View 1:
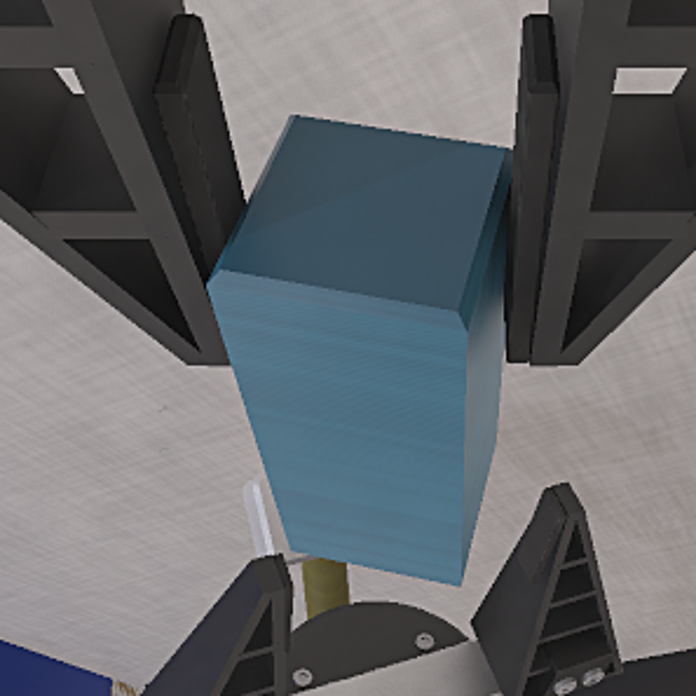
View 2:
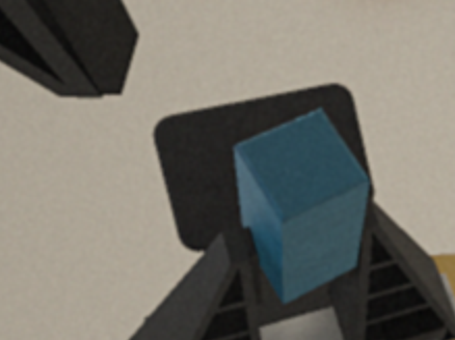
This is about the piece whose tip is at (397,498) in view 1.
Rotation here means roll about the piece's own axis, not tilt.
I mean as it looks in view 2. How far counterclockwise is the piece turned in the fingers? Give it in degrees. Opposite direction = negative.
+13
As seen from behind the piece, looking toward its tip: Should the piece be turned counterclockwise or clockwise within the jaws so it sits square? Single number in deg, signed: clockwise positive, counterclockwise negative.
-13
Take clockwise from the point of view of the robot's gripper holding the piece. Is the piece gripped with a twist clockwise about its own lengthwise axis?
yes
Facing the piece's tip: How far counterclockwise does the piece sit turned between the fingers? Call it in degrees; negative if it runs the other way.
+13
